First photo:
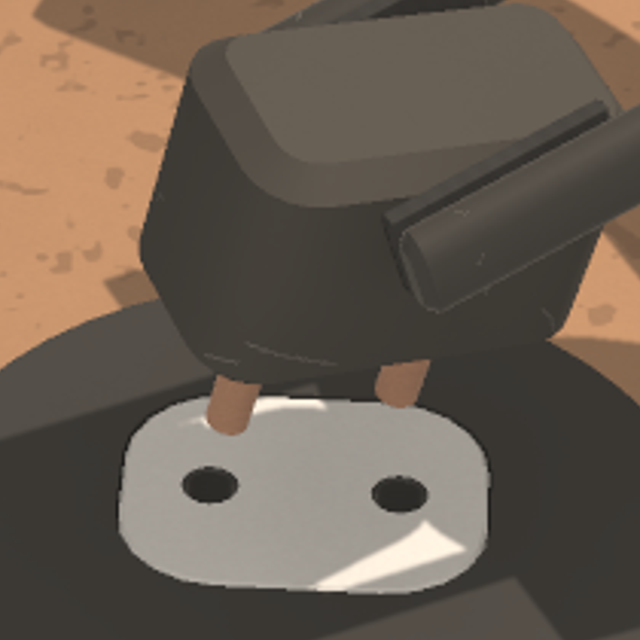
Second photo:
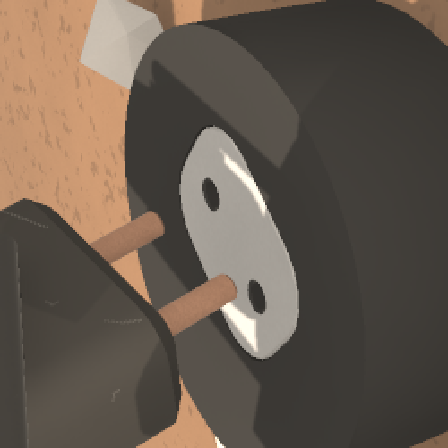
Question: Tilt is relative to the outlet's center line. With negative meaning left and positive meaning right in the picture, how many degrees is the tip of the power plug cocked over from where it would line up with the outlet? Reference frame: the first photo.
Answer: -12°

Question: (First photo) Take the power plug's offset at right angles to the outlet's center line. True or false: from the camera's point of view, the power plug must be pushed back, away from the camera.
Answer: False

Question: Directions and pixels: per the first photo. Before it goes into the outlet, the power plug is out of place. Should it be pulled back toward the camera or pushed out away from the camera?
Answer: Pulled back

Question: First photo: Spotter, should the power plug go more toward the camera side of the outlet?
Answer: Yes

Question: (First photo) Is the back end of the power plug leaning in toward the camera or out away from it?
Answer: toward

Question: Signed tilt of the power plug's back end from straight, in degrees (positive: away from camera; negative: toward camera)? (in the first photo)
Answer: -5°

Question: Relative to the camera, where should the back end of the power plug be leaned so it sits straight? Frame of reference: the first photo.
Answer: Away from the camera

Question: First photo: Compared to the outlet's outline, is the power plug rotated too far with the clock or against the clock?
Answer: against

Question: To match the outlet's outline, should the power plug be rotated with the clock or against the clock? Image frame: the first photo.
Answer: with

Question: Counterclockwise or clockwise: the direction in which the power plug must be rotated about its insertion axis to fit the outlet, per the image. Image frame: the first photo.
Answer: clockwise
